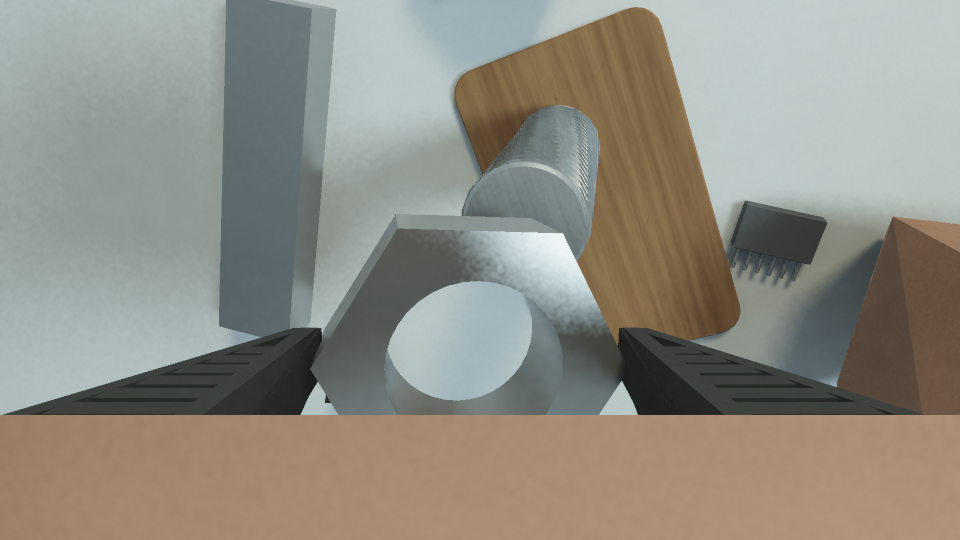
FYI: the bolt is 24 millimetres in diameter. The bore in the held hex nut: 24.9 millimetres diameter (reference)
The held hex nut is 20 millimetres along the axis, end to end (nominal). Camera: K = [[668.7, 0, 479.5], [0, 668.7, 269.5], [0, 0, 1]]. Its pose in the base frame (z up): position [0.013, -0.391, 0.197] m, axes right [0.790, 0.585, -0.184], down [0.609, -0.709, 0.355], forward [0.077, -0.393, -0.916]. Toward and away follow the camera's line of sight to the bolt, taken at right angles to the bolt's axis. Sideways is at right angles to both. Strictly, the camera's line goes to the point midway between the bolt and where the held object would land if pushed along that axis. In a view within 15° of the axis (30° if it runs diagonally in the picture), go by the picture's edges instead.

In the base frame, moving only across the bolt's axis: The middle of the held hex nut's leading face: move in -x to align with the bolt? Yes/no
yes
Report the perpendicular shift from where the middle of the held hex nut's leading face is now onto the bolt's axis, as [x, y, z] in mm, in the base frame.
[-1.3, 16.2, 0.0]
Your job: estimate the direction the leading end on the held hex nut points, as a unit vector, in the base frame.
[-0.14, -0.34, -0.93]
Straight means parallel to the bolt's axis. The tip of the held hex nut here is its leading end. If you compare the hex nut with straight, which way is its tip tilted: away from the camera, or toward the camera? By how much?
Away from the camera, 17 degrees
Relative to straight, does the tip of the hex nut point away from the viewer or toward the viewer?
away
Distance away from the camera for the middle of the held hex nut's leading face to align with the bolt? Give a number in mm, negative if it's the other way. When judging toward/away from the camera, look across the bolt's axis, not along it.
-16
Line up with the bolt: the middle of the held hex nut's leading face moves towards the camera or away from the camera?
towards
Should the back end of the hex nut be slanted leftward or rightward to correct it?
It should be slanted leftward.
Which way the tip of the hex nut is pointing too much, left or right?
It points too much to the left.
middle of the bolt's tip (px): (524, 226)
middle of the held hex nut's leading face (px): (459, 330)
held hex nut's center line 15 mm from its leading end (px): (470, 357)
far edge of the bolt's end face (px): (501, 276)
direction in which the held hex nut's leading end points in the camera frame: [-0.13, -0.18, 0.97]
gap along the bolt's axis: 16 mm
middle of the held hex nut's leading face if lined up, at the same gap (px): (512, 256)
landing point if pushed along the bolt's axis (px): (477, 293)
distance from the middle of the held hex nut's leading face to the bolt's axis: 16 mm
